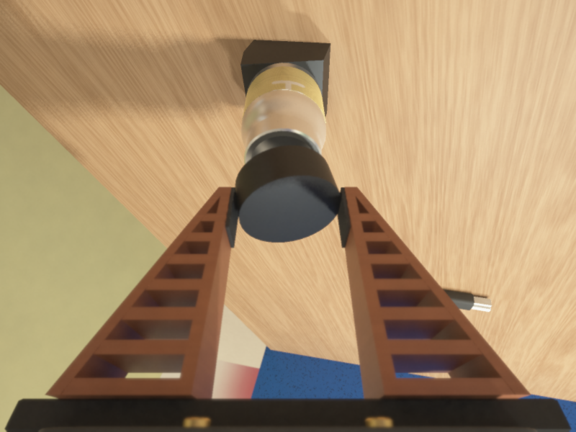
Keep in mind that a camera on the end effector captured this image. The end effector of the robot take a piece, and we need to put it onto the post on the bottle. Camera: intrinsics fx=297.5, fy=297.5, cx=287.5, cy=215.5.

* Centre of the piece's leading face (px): (283, 183)
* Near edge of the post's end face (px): (283, 130)
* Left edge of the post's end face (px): (245, 162)
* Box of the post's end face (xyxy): [245, 130, 320, 190]
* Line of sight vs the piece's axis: 46.9°
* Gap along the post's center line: 11.7 mm
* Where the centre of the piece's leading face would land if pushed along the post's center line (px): (283, 163)
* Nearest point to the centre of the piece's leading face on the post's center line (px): (282, 183)
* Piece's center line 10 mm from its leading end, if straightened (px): (283, 202)

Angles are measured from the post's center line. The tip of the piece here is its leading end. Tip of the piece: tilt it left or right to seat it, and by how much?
Right by 11.3°

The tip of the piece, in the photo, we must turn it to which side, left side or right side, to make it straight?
right

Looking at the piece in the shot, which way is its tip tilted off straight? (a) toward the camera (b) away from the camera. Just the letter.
a
